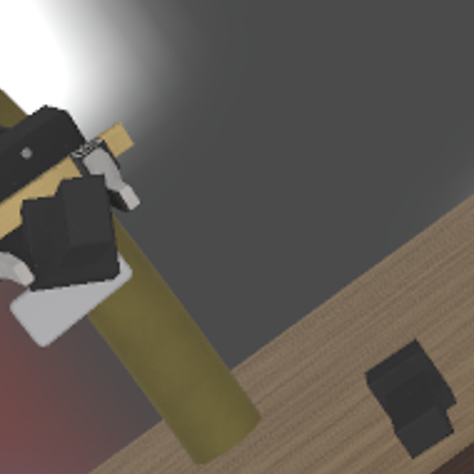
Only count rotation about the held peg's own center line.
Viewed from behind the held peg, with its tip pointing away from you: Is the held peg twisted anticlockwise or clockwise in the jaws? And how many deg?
Anticlockwise, 28°
